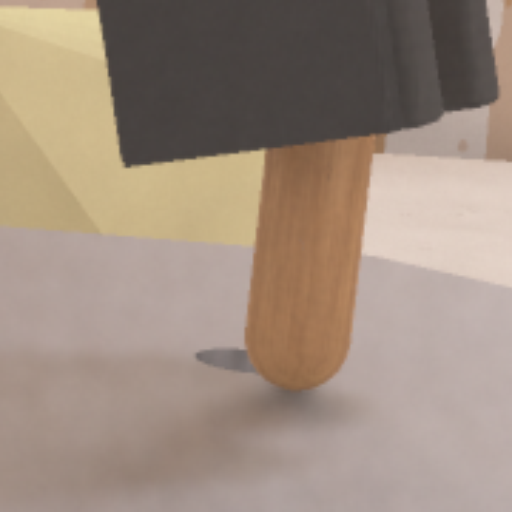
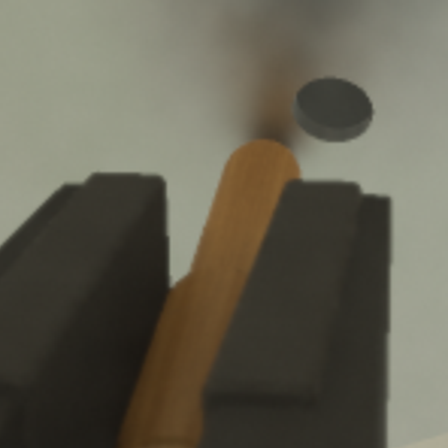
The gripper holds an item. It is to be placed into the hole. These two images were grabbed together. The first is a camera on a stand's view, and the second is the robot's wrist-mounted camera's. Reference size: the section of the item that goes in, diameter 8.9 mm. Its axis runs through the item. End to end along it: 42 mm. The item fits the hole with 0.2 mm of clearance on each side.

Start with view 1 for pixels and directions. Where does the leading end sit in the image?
(291, 388)

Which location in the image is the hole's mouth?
(247, 361)

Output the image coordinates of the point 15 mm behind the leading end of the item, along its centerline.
(312, 211)

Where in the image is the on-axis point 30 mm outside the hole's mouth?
(287, 19)

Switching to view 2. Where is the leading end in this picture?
(268, 154)

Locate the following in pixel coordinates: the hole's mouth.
(332, 110)

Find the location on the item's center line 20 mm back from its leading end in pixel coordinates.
(232, 283)

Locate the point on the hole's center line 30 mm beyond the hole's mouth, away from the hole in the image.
(290, 317)

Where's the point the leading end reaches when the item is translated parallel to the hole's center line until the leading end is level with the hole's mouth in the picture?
(268, 153)

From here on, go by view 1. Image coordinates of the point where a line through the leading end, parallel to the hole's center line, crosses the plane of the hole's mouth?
(291, 389)

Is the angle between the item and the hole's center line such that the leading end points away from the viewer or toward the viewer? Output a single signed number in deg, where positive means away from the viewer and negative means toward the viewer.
0

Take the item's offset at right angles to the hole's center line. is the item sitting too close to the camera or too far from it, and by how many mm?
too close to the camera, 9 mm

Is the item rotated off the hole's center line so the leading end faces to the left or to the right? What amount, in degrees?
0 degrees

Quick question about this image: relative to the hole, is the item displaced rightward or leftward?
It's displaced rightward.

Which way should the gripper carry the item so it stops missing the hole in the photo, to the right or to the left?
It should carry it to the left.
